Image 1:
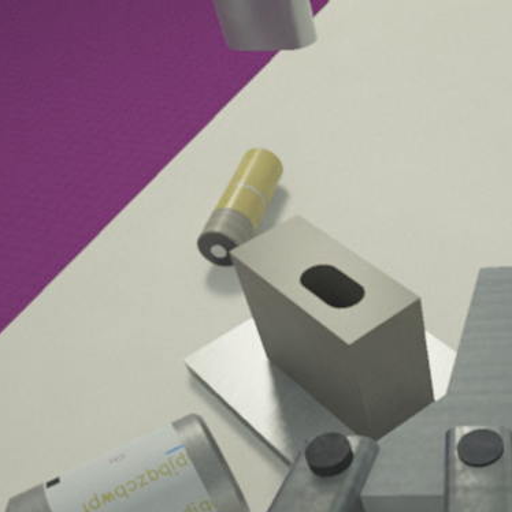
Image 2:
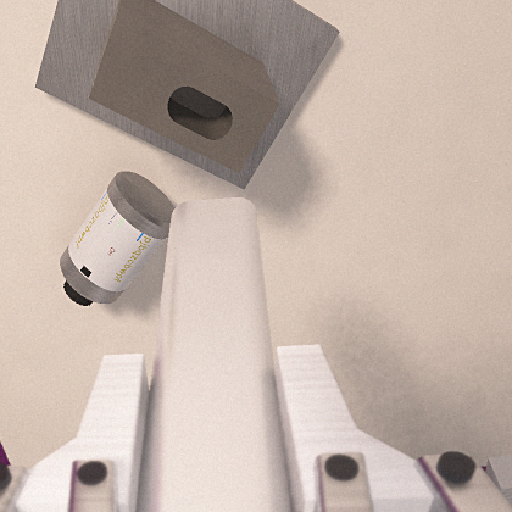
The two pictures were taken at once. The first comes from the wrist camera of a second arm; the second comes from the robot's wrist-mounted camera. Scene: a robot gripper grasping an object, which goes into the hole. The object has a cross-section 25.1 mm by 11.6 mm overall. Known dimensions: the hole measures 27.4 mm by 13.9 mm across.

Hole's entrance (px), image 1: (332, 285)
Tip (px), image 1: (272, 41)
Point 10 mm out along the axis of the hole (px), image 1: (326, 262)
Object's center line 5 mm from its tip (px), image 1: (266, 21)
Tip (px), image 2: (213, 218)
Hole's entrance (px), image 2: (200, 114)
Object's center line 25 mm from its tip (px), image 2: (213, 263)
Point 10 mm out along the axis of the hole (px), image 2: (201, 123)
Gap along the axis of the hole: 84.4 mm
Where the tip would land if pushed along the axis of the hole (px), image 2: (200, 114)
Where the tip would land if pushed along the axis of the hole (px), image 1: (332, 286)
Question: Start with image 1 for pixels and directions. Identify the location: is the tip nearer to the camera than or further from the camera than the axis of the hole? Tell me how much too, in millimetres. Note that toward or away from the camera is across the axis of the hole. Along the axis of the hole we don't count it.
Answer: Nearer, 0.1 mm
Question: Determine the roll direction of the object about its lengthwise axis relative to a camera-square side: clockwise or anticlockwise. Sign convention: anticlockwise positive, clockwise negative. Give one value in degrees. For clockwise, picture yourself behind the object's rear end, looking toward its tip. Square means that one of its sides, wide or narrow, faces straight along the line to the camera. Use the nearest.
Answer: -31
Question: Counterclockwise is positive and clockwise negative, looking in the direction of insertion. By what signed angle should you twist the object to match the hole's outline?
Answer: -31°
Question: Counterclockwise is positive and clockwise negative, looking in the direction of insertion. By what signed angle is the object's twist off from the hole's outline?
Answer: +31°
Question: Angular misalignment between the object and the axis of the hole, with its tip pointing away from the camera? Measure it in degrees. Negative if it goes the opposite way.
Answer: -4
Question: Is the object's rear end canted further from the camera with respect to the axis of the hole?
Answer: Yes
